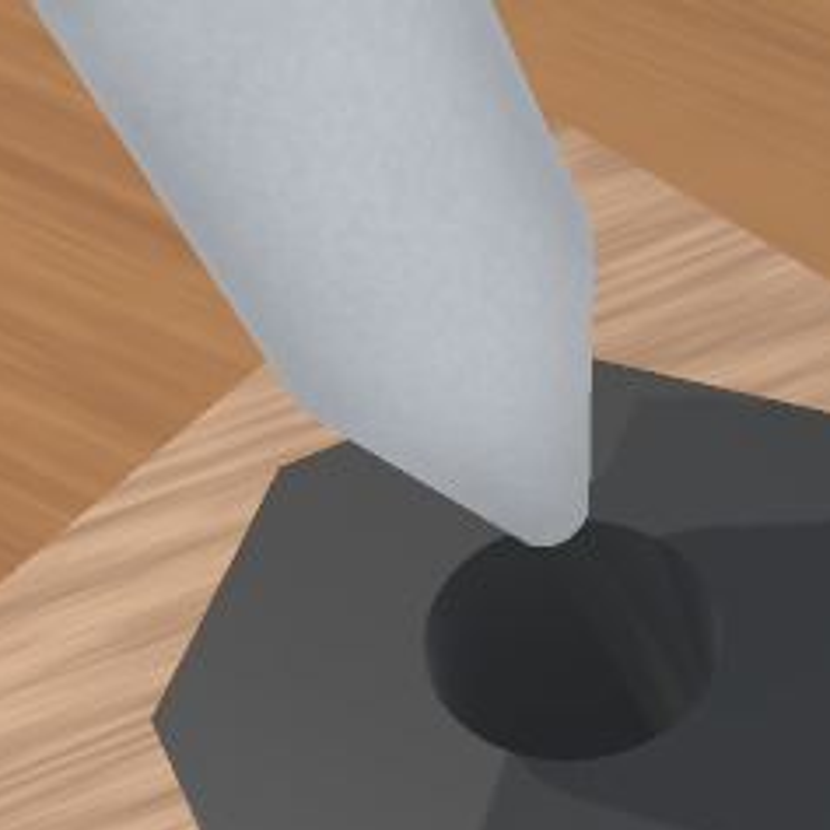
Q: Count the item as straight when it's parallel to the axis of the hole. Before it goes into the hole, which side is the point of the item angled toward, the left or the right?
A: It's angled toward the right.
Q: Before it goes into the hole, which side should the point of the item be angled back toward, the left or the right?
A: It should be angled back toward the left.
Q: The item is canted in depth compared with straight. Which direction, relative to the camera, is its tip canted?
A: Toward the camera
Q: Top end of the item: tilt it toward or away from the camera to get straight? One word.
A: toward
